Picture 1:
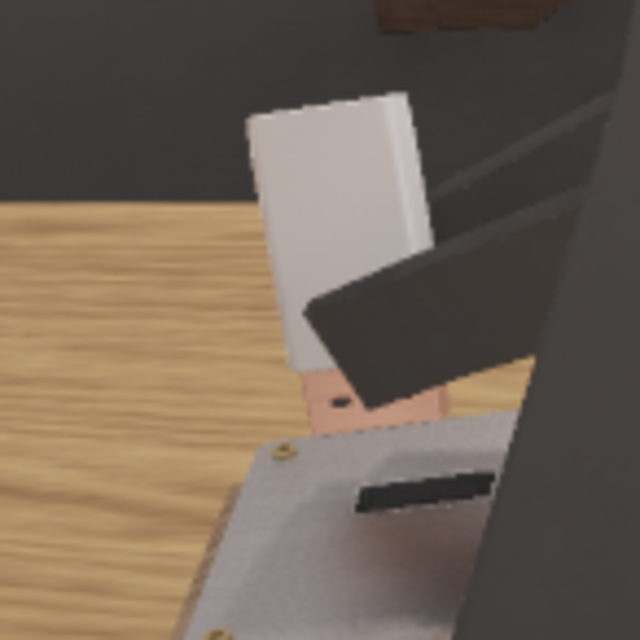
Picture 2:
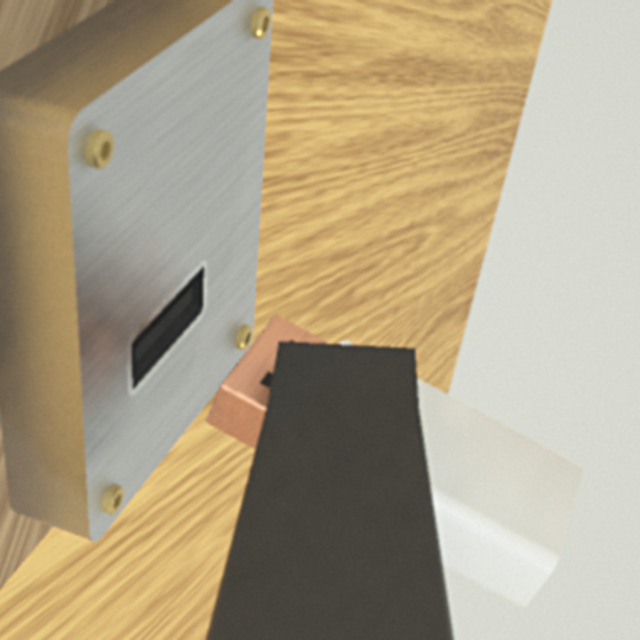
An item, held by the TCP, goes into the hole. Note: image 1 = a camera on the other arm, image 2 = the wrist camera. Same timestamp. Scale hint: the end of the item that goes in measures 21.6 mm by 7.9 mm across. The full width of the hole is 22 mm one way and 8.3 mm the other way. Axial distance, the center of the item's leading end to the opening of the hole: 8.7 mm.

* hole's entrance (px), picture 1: x=425, y=491
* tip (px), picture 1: x=382, y=423
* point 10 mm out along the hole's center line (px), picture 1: x=413, y=436
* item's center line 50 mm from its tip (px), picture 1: x=328, y=117
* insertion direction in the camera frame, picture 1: [0.14, 0.92, 0.36]
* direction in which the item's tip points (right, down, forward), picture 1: [0.15, 0.98, 0.11]
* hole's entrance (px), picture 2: x=169, y=325
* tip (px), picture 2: x=241, y=366
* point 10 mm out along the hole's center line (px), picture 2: x=233, y=345
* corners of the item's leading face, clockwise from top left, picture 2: x=276, y=312, x=260, y=350, x=203, y=423, x=220, y=384
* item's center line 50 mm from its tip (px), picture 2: x=542, y=529
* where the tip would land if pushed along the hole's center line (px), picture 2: x=188, y=349
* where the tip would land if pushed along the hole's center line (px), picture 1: x=392, y=470
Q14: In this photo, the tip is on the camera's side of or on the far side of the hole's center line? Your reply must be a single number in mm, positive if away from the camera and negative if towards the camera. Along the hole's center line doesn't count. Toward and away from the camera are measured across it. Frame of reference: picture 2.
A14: +10.3
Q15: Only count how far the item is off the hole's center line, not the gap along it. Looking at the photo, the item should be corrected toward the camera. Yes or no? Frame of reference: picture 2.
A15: Yes
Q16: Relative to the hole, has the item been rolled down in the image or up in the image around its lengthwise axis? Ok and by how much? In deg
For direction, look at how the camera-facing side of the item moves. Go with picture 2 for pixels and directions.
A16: up, 3.7°
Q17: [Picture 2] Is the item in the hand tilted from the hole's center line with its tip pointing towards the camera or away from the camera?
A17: towards
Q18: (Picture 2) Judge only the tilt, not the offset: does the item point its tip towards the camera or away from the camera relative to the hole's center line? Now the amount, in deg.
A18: towards, 10.5°
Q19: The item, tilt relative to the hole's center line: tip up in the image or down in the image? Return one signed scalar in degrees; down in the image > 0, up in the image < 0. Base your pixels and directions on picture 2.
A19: -11.0
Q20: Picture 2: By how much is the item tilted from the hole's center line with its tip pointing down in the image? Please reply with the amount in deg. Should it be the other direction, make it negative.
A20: -11.0
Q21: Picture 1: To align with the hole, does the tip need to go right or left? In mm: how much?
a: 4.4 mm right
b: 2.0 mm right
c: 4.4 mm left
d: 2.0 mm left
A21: a
